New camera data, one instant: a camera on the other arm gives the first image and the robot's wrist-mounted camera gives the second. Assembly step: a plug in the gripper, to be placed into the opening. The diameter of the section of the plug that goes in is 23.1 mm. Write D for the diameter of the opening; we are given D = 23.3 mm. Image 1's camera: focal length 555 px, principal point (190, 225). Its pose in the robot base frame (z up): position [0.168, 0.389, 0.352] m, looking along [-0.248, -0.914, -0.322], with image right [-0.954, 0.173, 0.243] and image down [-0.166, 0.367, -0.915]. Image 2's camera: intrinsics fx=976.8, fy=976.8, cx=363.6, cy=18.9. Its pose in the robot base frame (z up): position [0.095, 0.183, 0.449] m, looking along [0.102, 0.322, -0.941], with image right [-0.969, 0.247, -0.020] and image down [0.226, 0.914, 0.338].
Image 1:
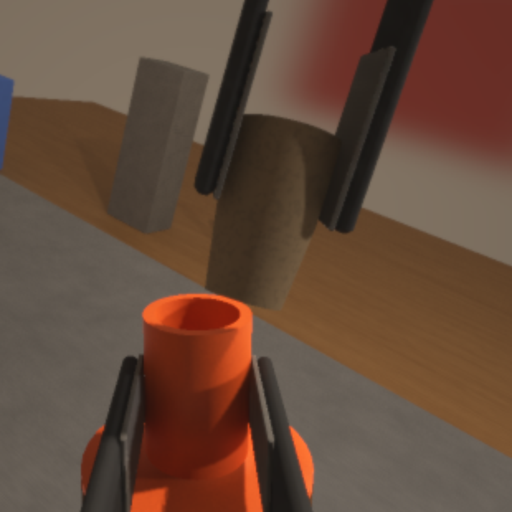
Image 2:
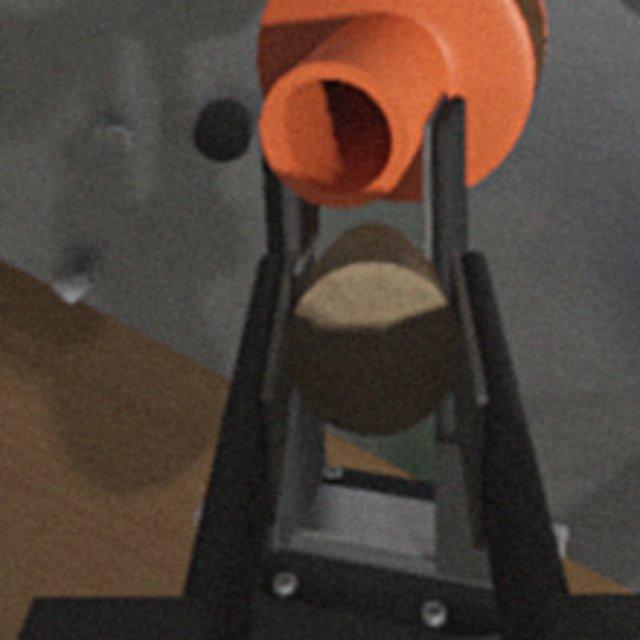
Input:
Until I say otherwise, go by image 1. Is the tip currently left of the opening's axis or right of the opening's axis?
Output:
Right
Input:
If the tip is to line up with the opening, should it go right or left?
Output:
Left
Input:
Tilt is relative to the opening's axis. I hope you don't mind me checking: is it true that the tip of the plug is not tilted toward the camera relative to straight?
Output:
No
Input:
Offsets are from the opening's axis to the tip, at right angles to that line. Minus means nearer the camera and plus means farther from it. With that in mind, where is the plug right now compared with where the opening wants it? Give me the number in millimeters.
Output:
-20.3 mm
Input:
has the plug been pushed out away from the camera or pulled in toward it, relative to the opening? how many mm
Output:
pulled in toward the camera, 20.3 mm
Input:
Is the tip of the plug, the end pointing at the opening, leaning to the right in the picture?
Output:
No
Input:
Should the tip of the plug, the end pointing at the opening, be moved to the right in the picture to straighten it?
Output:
Yes
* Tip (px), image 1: (242, 298)
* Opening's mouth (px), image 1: (197, 312)
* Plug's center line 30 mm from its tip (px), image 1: (277, 171)
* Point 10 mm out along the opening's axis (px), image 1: (197, 277)
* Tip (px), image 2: (372, 272)
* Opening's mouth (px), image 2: (333, 136)
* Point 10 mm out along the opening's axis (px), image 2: (316, 156)
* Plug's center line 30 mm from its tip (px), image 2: (373, 327)
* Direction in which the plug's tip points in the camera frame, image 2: [0.01, -0.01, 1.00]
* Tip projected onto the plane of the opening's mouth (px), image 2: (388, 242)
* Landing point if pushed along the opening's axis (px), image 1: (241, 346)
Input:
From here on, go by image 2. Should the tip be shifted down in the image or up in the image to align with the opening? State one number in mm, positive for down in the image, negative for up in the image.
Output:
-20.4
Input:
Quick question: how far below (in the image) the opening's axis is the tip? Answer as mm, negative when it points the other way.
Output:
20.4
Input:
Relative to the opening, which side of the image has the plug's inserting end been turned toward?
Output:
Left
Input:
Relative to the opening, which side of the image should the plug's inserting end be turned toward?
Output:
Right
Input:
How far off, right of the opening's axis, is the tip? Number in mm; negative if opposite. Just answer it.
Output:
10.9
